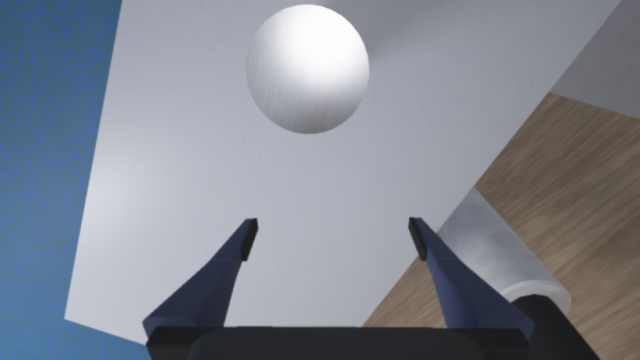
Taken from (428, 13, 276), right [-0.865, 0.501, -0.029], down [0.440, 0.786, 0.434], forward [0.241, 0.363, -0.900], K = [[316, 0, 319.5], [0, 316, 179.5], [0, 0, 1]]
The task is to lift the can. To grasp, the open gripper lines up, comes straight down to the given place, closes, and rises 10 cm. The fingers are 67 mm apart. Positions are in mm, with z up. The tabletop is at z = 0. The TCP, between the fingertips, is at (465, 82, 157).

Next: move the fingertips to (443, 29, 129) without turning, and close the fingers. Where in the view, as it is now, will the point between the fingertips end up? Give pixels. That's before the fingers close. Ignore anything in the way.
(318, 78)

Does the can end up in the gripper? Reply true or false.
true

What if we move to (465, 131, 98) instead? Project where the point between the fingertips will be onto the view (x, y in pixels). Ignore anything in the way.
(367, 227)

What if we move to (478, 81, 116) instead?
(312, 190)
